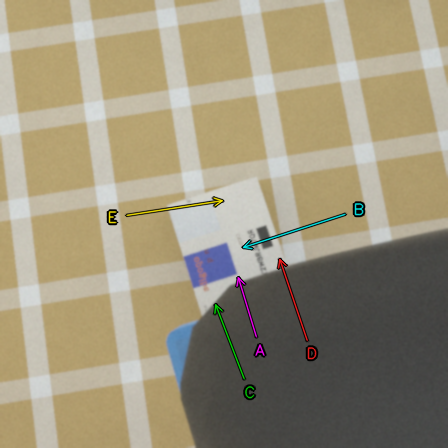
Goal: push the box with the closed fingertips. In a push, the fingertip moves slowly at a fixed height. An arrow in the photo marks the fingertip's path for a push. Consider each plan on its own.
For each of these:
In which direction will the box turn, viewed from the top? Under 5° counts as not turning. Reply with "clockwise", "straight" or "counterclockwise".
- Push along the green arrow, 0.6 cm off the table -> clockwise
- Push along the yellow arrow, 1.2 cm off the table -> clockwise
